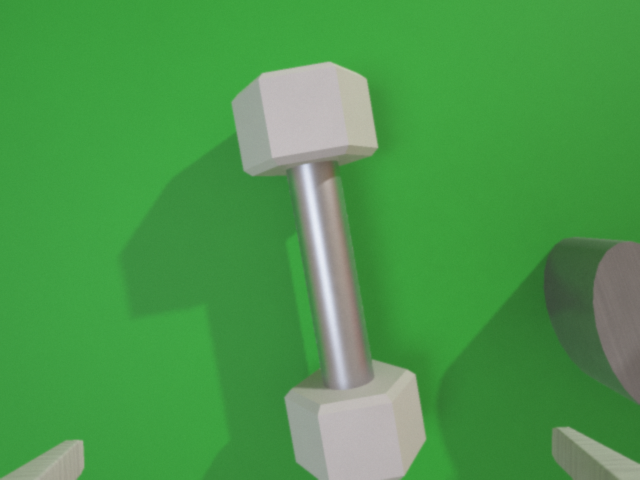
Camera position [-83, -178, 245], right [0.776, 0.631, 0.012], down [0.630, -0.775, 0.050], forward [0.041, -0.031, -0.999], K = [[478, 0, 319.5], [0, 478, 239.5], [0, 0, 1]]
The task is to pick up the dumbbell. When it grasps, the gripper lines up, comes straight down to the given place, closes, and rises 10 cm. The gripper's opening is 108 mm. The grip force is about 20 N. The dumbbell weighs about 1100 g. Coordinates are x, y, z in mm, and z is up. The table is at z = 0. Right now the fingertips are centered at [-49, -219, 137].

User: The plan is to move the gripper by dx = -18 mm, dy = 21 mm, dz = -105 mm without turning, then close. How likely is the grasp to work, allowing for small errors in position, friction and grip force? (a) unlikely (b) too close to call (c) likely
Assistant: a

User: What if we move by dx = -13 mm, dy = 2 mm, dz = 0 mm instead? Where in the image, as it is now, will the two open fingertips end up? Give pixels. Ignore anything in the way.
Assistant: [43, 414] and [514, 402]

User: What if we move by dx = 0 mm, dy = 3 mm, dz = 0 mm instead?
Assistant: [91, 444] and [560, 432]

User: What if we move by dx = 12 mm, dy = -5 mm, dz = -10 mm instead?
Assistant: [126, 478] and [555, 466]
